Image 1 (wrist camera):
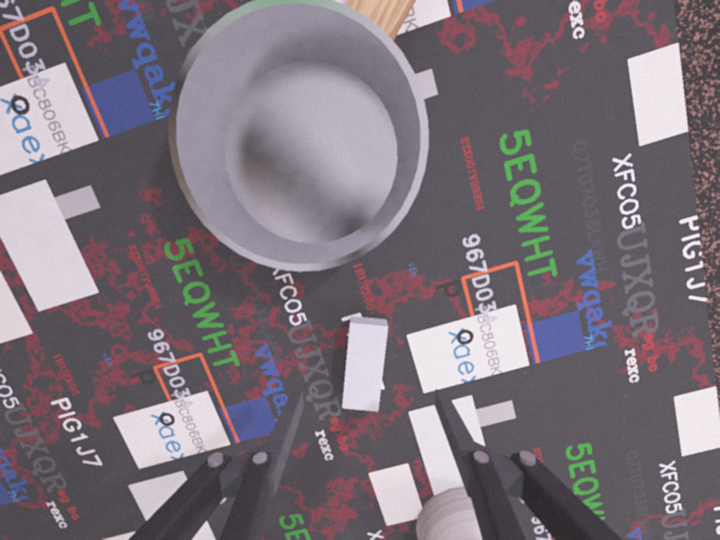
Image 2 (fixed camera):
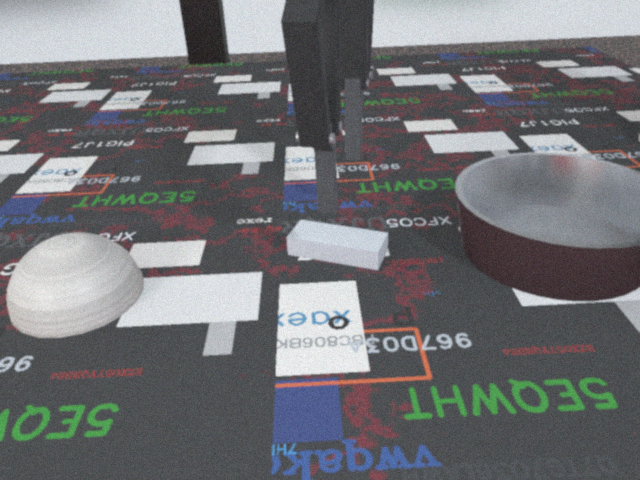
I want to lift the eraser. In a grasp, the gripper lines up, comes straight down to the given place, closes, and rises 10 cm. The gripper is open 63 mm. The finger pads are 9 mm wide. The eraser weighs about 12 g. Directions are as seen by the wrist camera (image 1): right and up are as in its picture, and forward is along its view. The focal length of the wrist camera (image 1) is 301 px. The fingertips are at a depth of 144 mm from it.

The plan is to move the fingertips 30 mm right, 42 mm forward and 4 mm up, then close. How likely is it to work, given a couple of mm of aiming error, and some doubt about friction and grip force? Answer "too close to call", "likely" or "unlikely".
unlikely

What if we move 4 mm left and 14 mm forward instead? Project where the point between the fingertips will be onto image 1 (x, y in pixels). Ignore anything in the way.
(360, 386)
